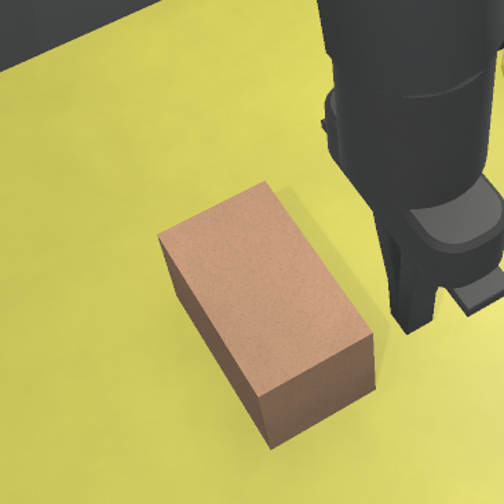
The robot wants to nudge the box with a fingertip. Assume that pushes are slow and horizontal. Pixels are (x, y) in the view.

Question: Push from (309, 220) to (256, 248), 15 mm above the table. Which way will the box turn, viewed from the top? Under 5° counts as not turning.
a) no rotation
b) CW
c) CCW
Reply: c
